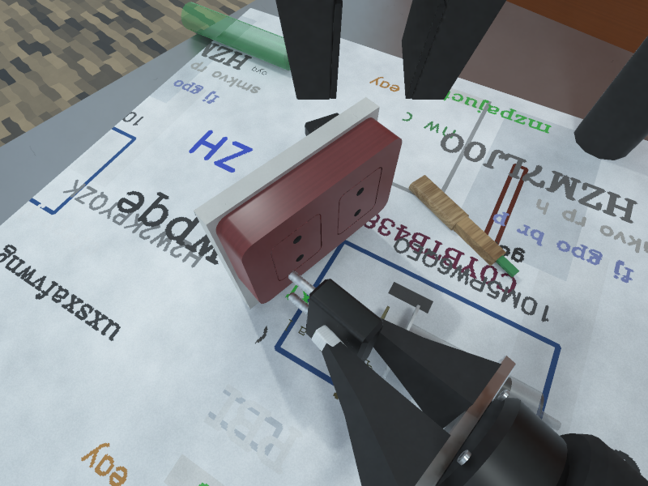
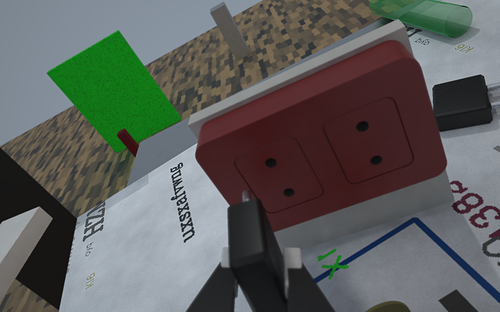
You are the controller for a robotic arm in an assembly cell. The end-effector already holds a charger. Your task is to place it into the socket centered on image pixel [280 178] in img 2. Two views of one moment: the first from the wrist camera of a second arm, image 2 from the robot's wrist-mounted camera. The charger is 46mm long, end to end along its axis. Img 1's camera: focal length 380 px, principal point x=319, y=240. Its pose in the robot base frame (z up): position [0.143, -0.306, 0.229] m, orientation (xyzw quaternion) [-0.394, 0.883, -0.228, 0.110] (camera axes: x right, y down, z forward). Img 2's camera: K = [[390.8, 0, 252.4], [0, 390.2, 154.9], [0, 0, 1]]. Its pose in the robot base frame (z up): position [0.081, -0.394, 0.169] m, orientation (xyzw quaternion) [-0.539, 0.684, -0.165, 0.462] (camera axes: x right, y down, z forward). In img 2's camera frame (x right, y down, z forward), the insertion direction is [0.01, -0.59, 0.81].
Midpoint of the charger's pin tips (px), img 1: x=290, y=285
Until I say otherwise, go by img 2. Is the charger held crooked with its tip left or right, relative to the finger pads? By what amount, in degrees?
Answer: Left, 6°
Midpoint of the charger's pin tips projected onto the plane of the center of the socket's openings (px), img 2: x=254, y=192
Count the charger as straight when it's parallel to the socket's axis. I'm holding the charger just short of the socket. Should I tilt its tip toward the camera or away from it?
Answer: Toward the camera.
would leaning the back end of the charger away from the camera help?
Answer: yes
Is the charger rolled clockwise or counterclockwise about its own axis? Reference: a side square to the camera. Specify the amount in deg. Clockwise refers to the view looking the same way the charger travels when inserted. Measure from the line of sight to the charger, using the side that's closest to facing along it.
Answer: Counterclockwise, 12°
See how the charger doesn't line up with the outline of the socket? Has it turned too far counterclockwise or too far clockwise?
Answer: clockwise
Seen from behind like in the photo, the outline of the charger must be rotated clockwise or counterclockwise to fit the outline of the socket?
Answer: counterclockwise
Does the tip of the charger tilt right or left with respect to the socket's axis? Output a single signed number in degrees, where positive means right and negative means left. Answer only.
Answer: -5
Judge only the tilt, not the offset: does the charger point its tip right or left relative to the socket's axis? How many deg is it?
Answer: Left, 5°
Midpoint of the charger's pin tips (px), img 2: x=254, y=209
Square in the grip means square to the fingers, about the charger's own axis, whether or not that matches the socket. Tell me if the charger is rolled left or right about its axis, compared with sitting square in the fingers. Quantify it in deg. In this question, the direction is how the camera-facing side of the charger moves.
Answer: Left, 17°
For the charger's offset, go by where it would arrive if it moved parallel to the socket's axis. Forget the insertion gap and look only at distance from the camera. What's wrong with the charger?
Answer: Too far from the camera.
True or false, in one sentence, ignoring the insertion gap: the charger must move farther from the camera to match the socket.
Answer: False, it must not move farther from the camera.
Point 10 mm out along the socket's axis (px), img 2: x=281, y=193
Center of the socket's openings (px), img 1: x=298, y=249
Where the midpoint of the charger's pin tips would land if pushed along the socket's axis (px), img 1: x=276, y=269
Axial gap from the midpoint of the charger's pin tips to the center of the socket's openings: 11 mm
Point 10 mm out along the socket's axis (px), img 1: x=312, y=263
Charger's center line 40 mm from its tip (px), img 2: x=263, y=282
